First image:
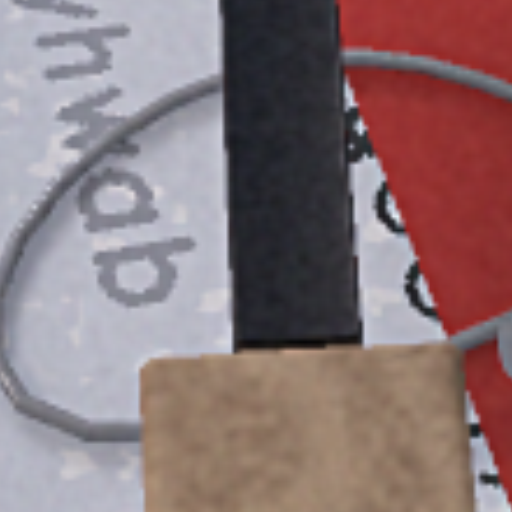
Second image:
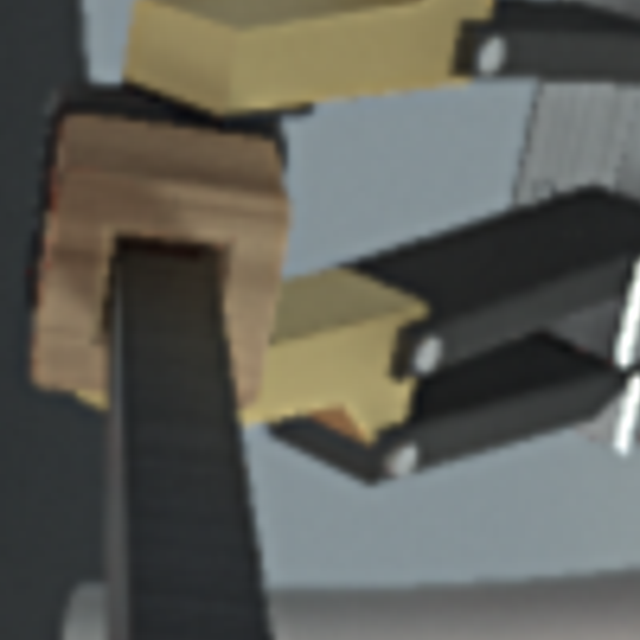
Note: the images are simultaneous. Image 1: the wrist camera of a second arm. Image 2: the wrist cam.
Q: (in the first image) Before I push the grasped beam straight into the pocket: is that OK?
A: Yes. It's lined up and straight, so slide it straight in.

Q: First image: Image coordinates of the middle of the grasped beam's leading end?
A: x=297, y=359

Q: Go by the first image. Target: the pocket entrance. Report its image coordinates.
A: x=300, y=398

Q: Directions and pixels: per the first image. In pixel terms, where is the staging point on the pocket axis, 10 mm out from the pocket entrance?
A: x=292, y=281

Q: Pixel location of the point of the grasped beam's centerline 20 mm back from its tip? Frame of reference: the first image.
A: x=284, y=136

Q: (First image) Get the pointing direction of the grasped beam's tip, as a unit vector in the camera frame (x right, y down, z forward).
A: [0.07, 0.97, -0.24]

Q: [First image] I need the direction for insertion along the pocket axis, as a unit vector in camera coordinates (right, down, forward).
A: [0.07, 0.97, -0.24]

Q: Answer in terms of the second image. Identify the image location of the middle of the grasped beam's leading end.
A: x=161, y=304

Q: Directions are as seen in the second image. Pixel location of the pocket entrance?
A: x=160, y=293

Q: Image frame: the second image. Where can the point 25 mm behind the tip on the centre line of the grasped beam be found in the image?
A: x=168, y=403

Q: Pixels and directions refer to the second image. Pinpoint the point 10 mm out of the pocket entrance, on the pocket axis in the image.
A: x=163, y=329

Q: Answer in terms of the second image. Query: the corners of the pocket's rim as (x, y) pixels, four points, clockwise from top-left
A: x=113, y=235, x=222, y=249, x=205, y=350, x=98, y=337

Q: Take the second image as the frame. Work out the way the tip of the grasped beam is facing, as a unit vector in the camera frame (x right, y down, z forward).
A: [-0.09, -0.49, 0.87]

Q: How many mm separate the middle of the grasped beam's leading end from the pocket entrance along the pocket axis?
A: 3 mm

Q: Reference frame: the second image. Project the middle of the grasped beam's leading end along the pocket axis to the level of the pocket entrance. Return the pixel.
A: x=161, y=293

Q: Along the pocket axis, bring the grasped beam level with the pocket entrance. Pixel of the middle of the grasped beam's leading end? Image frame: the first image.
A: x=299, y=398
